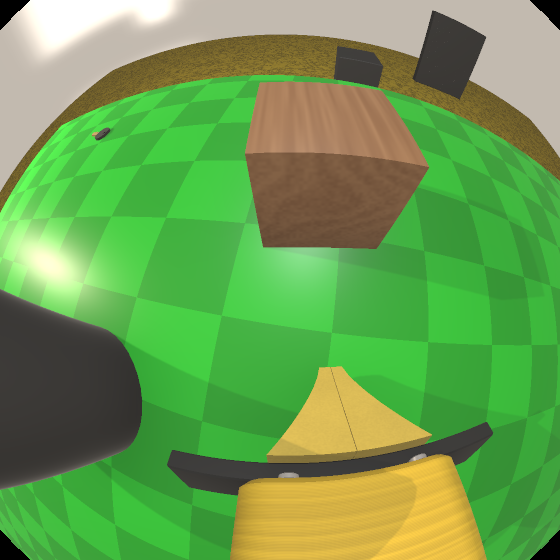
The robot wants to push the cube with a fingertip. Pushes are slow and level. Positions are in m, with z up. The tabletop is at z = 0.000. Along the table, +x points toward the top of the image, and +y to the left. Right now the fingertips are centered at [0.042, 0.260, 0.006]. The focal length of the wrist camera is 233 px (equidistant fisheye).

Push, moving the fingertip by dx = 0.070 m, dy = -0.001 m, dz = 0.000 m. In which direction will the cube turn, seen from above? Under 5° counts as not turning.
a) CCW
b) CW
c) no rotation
c

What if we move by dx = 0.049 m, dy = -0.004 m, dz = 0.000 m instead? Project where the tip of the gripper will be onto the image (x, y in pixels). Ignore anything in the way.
[333, 264]

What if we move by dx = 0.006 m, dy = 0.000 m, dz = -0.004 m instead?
[327, 358]
